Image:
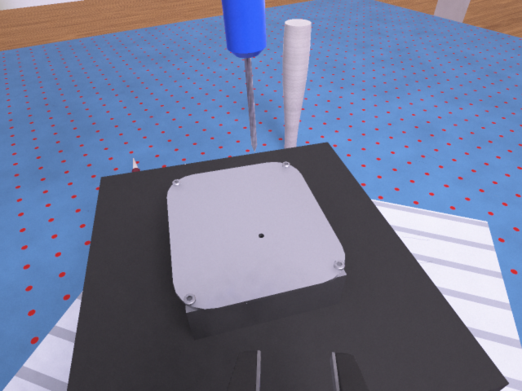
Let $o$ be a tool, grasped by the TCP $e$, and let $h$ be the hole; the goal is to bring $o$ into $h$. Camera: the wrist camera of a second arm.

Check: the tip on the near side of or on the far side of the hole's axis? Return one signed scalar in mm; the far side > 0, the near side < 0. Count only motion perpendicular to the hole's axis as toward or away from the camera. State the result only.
-0.3

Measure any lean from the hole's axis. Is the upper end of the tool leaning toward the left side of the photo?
Yes

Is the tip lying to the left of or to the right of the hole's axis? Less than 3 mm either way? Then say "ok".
ok

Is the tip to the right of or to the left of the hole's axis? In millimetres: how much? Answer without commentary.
2.0 mm left
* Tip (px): (254, 151)
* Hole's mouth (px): (261, 235)
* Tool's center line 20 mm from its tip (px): (250, 97)
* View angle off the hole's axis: 41°
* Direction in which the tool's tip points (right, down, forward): [0.05, 0.75, 0.66]
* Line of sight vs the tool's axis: 55°
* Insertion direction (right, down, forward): [0.01, 0.76, 0.65]
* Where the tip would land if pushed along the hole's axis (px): (256, 236)
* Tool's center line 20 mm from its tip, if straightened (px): (253, 97)
